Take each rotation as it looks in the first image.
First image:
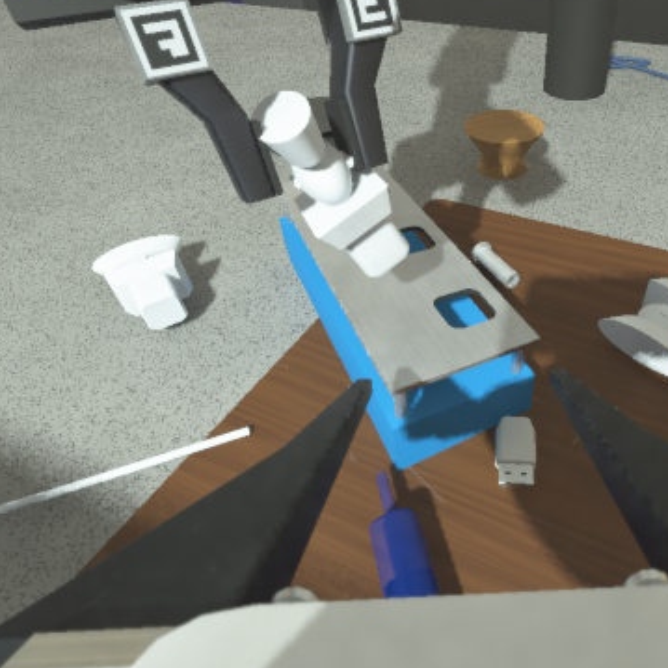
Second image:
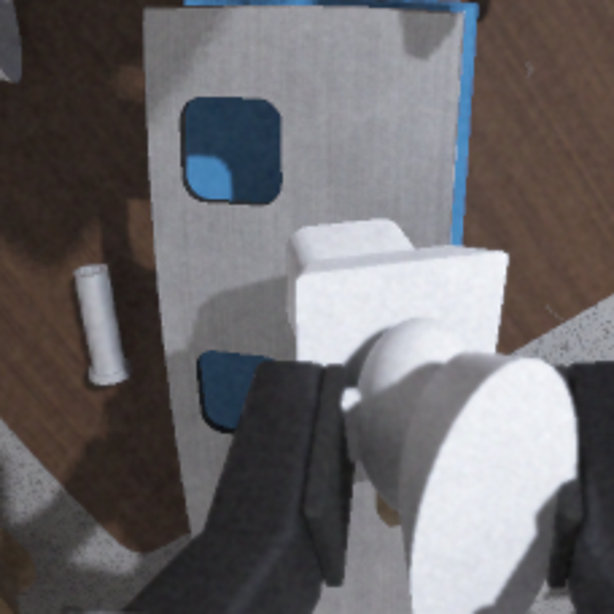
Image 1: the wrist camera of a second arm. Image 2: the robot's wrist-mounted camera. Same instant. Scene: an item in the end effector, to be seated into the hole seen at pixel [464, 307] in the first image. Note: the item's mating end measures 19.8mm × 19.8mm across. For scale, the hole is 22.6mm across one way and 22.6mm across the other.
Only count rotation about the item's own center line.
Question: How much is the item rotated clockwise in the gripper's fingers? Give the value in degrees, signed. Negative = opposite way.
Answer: 6
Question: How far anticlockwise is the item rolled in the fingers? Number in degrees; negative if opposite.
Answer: -6
